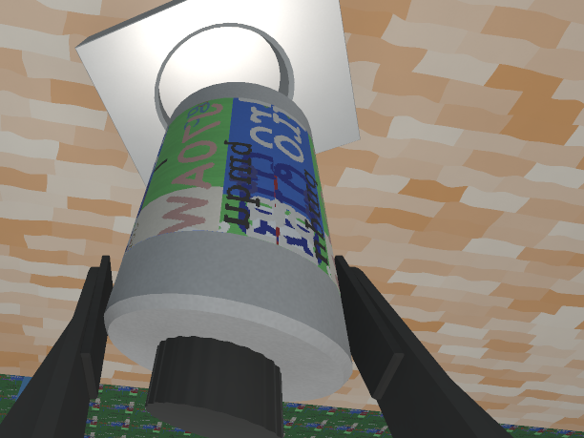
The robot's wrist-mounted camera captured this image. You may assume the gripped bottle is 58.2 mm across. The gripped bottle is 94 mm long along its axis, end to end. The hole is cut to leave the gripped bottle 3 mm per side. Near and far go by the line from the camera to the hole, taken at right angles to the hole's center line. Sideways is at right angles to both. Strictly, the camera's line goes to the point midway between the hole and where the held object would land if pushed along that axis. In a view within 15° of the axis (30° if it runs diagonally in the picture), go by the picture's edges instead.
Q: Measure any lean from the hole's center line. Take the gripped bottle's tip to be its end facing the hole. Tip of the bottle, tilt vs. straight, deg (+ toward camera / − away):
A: 8°

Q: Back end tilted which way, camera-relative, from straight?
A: Away from the camera.

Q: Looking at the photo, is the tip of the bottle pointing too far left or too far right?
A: It's pointing too far right.

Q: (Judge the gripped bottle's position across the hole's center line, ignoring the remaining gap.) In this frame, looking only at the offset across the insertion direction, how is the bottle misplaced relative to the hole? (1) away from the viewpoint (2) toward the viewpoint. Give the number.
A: 1
